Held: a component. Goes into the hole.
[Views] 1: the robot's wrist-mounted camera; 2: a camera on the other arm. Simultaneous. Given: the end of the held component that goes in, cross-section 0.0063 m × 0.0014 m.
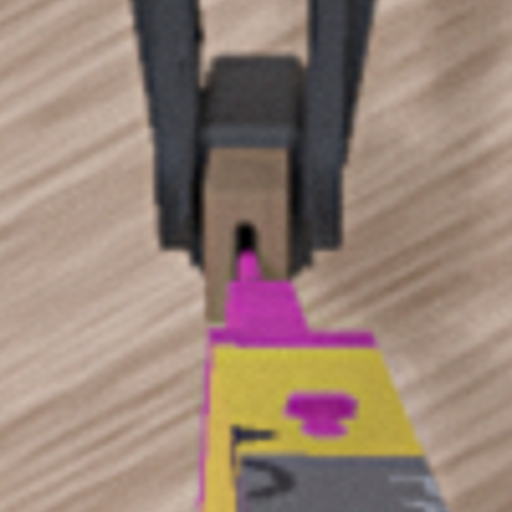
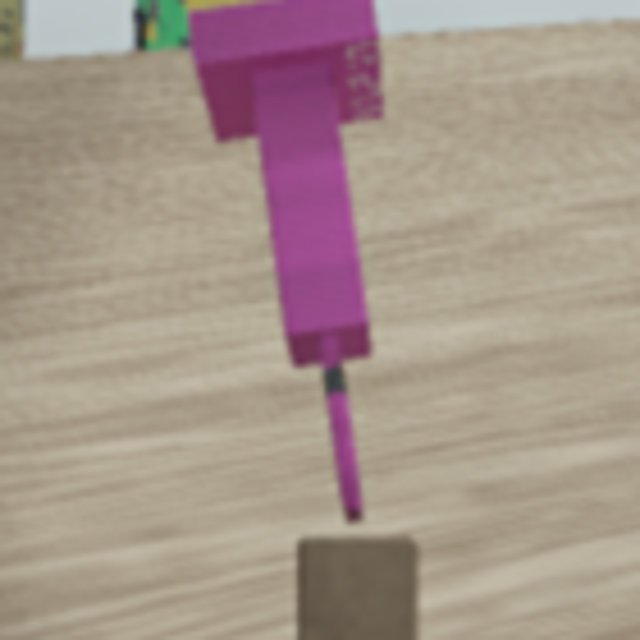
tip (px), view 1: (244, 285)
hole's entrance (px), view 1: (245, 260)
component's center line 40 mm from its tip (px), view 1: (304, 489)
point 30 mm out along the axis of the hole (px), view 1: (233, 410)
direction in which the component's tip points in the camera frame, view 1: [-0.13, -0.35, 0.93]
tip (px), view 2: (354, 516)
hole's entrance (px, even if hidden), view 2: (354, 554)
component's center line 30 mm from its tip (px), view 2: (290, 67)
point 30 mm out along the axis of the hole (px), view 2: (349, 98)
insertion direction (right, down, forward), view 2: [0.00, 0.96, -0.29]
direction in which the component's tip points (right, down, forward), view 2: [0.13, 0.96, -0.25]
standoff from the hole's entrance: 2.6 mm
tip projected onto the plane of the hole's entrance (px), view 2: (354, 558)
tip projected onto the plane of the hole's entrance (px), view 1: (245, 273)
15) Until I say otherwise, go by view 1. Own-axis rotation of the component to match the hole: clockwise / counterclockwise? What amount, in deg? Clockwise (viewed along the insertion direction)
counterclockwise, 4°
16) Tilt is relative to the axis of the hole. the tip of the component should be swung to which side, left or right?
right
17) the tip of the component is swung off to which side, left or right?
left
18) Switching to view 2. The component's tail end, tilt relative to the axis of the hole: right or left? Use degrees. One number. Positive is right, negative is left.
-8
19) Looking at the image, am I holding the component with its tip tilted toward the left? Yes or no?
No
